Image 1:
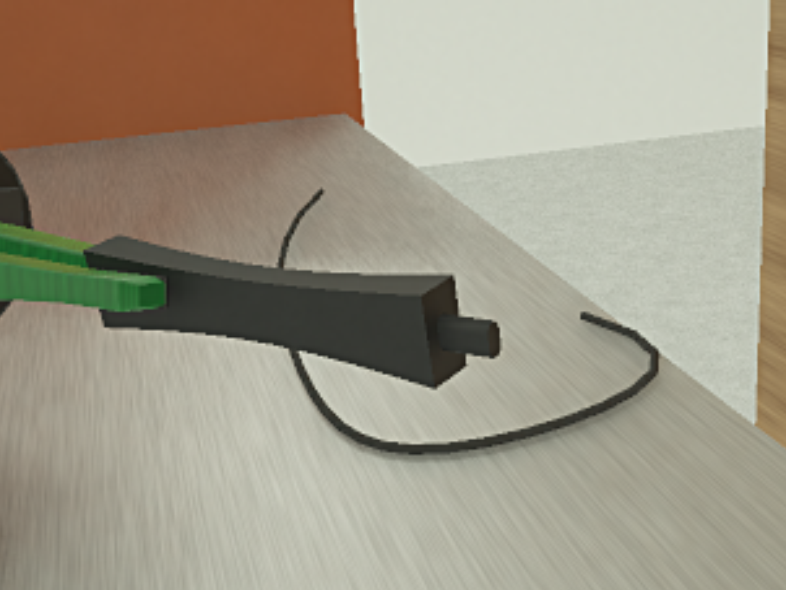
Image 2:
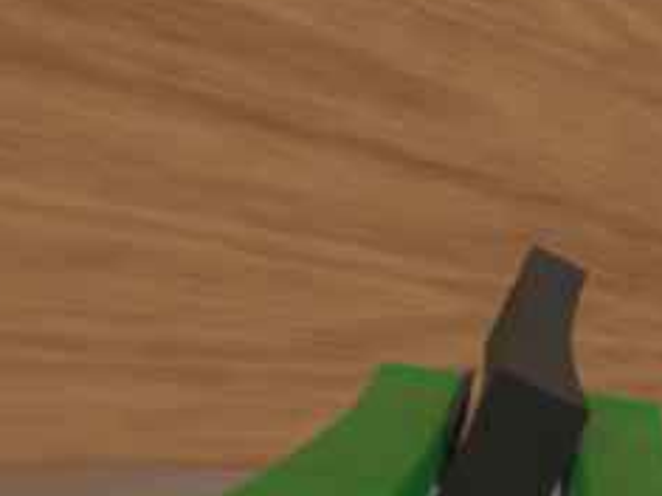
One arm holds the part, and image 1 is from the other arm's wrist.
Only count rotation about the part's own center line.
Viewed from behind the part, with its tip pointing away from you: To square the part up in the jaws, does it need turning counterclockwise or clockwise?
Counterclockwise
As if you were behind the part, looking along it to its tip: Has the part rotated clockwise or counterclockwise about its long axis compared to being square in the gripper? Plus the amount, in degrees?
Clockwise, 17°
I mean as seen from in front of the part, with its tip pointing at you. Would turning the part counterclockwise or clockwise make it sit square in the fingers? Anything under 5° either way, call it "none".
Clockwise
